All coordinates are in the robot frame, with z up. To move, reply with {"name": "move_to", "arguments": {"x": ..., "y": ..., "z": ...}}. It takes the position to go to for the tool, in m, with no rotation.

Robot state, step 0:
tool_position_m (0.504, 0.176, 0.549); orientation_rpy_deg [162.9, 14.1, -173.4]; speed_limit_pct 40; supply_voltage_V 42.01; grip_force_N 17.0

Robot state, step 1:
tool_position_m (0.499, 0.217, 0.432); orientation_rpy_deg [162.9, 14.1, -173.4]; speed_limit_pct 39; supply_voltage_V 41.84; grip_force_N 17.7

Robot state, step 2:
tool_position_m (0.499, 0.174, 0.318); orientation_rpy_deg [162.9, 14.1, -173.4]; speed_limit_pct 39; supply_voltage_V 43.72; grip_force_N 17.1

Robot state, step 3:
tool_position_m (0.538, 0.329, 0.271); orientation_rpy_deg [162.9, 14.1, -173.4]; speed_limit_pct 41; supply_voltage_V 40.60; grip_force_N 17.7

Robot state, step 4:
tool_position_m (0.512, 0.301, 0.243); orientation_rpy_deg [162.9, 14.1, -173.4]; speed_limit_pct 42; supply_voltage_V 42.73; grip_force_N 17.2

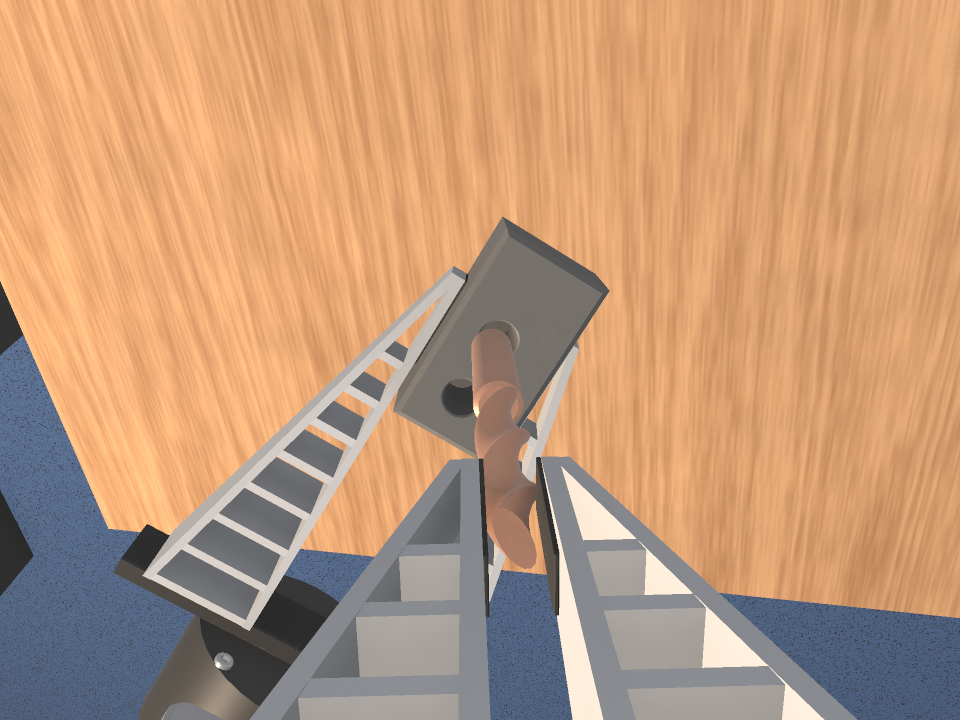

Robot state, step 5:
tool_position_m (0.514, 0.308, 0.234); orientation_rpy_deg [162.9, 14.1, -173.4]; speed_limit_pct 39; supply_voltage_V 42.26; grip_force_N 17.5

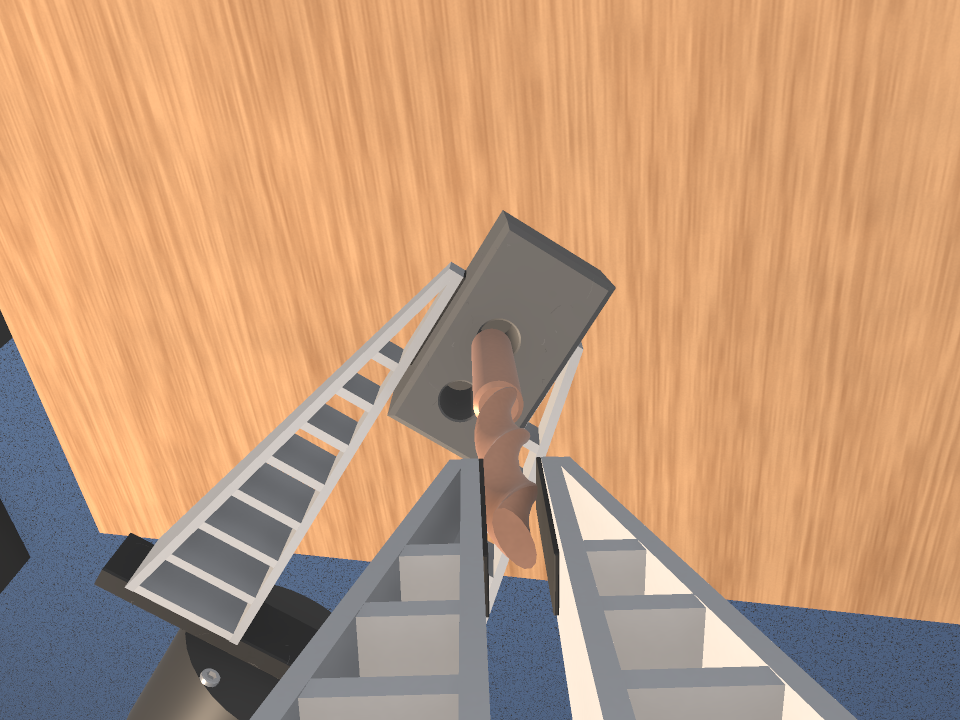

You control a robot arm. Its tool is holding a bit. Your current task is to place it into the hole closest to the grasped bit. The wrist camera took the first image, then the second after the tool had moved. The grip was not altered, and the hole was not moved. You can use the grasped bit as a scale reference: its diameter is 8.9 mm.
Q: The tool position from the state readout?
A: (0.514, 0.308, 0.234)

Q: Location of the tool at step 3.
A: (0.538, 0.329, 0.271)
